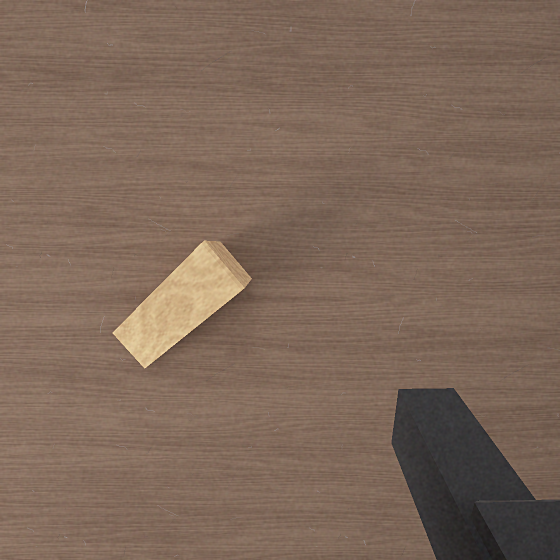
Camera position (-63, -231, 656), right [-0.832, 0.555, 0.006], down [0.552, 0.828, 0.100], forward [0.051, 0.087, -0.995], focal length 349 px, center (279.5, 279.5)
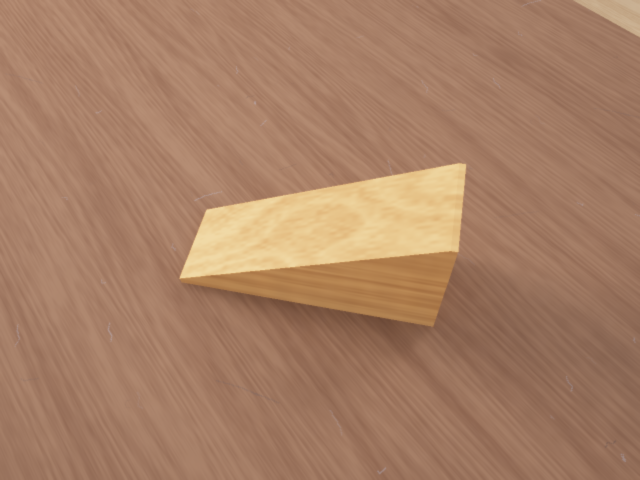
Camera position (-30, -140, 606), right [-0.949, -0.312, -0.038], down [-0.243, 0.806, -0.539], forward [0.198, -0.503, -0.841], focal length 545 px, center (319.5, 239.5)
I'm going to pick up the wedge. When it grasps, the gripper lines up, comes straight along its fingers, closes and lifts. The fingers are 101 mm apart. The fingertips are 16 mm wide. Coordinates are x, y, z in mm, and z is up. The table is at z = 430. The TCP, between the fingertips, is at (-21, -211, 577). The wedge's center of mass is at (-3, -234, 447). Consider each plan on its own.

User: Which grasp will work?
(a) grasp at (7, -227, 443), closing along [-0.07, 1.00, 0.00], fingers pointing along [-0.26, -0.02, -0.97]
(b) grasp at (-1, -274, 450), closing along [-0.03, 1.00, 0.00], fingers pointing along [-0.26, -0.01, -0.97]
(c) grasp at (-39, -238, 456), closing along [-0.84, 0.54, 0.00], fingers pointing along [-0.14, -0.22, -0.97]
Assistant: (a)

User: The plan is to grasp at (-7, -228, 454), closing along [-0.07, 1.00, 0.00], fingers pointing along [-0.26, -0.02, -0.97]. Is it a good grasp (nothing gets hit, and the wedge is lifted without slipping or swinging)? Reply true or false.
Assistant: true

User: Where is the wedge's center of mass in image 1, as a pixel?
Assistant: (192, 295)

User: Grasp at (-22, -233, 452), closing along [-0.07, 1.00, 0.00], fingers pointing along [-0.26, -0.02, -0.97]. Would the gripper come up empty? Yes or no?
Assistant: No

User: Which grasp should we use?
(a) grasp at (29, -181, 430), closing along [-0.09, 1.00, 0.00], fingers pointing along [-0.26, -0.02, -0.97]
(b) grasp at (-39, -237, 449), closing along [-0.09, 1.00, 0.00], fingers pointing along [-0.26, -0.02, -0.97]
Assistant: (b)

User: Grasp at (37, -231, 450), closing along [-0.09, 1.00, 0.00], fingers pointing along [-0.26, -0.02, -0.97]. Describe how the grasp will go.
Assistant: The fingers miss it, and close on air.

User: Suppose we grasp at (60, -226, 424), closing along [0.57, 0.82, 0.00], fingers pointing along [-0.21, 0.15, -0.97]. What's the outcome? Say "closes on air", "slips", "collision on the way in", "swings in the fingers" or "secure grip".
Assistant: collision on the way in

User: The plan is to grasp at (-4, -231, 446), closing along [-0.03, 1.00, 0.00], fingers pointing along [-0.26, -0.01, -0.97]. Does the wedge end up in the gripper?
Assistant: Yes

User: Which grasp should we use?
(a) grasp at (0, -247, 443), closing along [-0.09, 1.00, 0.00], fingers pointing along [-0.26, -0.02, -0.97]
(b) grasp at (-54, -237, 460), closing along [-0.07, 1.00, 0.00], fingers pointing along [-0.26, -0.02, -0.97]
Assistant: (a)
